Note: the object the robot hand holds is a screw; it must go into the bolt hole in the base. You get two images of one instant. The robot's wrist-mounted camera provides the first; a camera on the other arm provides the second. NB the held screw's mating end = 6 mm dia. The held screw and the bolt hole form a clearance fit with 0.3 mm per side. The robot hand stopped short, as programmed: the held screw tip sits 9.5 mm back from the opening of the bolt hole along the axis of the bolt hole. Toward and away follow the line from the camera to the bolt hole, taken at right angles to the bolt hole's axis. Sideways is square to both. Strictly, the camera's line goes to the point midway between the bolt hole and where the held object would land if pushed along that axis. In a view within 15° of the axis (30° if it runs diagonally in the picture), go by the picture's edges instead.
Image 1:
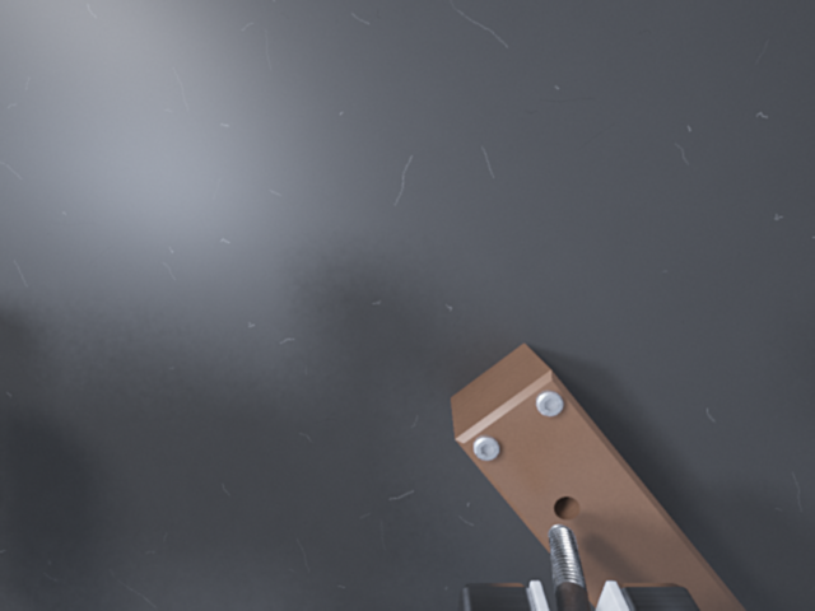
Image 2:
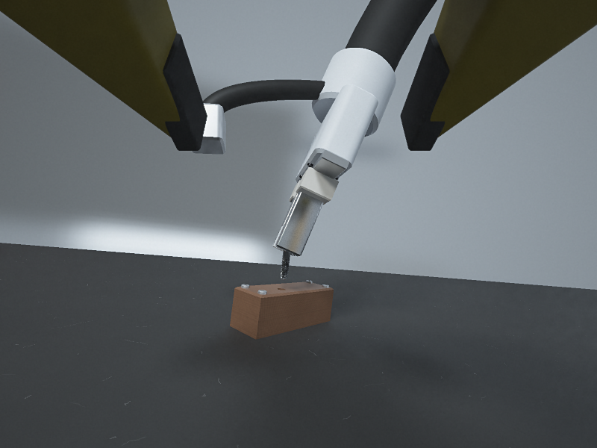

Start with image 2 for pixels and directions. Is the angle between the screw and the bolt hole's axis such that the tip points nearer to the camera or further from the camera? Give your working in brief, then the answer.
If it were straight, the screw would be seen about 81° from end-on
It's seen about 68° from end-on
Its tail end leans 81 - 68 = 13° nearer to the camera, so its tip points further from the camera
Final answer: further
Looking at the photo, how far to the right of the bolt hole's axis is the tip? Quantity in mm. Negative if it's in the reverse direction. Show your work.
Tip at (283, 278), bolt hole at (281, 289)
Gap along the axis ≈ 9.5 mm
Pushed straight in, it lands at (282, 290)
Its miss has a component of 1.0 px to the right
Scale that way ≈ 1.28 px/mm
Offset = 1.0 / 1.28 = 0.8 mm
Final answer: +0.8
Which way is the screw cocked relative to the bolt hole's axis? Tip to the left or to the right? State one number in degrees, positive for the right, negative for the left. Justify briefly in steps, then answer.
Tip at (283, 278)
20 mm back along its center line: (286, 253)
If it were straight, that would be at (287, 252)
The difference has a component of 0.2 px to the left
At about 1.3 px/mm, that's 0.2 / 1.3 = 0.2 mm
Its tail end leans asin(0.2 / 20) = 1° that way, so its tip points to the right
Final answer: +1
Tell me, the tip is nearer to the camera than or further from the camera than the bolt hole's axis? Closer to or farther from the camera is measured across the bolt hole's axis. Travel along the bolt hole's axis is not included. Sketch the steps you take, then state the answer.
Image 2: tip at (283, 278), bolt hole at (281, 289)
Image 1: tip at (561, 536), bolt hole at (566, 508)
Let g be the gap along the axis, d the offset away from image 2's camera, and s the offset to the right in image 2
s ≈ 0.8 mm
In image 2 it looks 8.5 mm out along the axis: 0.98 g + 0.2 d = 8.5
In image 1 it looks -4.0 mm across the axis (right is positive): 0.82 d - 0.58 s = -4.0
Solving: g = 9.6 mm, d = -4.3 mm
Final answer: nearer
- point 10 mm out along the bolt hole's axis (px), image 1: (582, 537)
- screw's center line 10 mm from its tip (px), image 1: (567, 569)
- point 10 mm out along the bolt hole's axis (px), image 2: (283, 276)
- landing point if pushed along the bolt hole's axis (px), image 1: (549, 508)
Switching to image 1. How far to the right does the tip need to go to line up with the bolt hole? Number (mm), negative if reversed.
+4.0
